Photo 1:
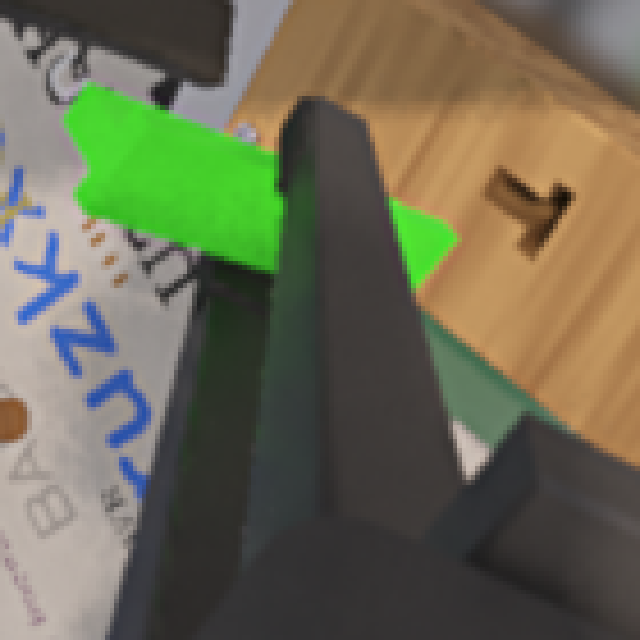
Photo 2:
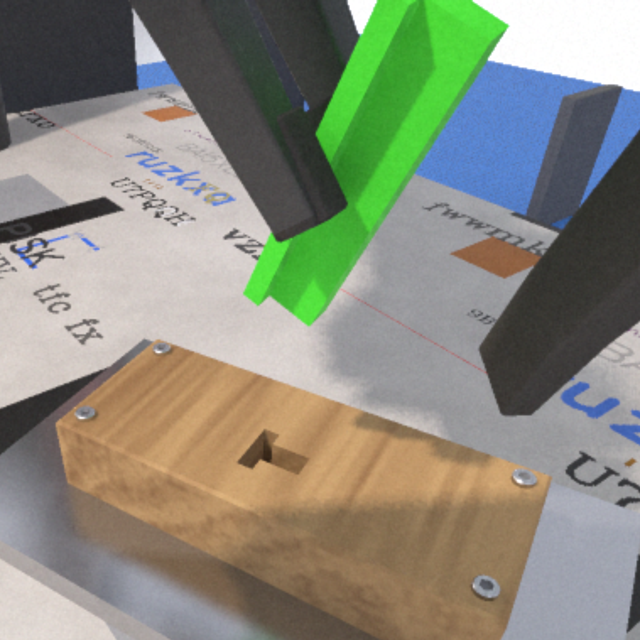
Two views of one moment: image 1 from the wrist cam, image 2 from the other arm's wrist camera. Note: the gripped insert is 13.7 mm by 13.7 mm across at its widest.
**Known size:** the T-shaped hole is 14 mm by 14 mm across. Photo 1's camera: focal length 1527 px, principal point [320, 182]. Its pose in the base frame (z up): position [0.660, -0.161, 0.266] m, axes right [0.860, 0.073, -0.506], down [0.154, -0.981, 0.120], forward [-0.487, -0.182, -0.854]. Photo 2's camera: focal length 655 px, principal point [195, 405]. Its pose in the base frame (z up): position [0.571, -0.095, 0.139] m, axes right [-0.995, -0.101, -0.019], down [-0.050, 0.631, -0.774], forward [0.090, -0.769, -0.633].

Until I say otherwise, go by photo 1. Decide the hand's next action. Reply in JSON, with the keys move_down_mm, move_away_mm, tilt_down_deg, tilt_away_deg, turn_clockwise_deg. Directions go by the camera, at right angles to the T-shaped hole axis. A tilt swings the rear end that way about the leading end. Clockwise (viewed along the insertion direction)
{"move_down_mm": 0.0, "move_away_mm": 0.0, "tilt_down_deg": 24, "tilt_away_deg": -7, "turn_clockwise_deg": -5}
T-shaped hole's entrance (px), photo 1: [521, 203]
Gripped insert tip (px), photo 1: [405, 243]
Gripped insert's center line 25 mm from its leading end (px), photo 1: [284, 201]
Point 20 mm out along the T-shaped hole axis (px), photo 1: [471, 220]
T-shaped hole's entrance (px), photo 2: [277, 455]
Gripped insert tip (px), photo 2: [289, 297]
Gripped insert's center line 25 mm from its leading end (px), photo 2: [343, 201]
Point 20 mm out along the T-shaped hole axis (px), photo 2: [282, 388]
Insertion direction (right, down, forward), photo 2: [0.02, 0.77, 0.63]
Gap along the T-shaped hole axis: 42.6 mm
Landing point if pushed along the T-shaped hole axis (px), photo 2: [276, 455]
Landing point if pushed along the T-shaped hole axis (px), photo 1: [522, 203]
